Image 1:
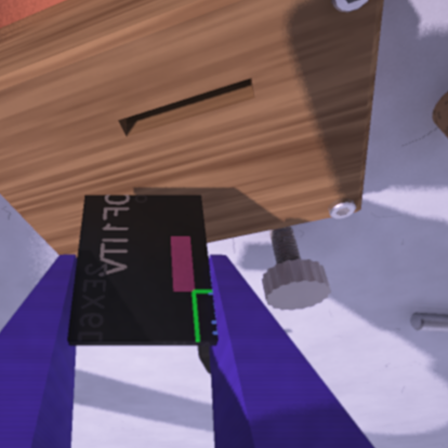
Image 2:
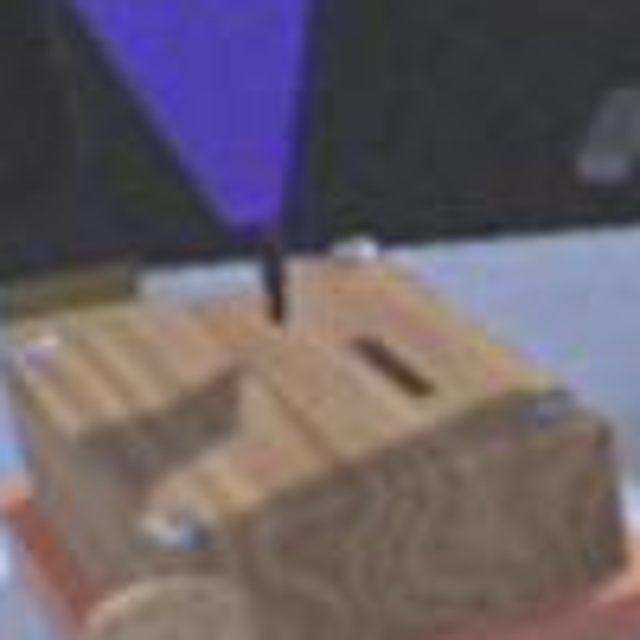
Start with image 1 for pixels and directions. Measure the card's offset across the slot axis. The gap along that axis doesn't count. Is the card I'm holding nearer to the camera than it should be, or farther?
It's farther than it should be.

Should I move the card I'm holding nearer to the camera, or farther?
I should move it nearer.

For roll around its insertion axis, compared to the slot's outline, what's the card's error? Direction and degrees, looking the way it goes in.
Clockwise 20°

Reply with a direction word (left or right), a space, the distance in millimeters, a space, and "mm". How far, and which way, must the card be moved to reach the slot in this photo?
right 9.1 mm

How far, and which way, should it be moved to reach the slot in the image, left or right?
9.1 mm right
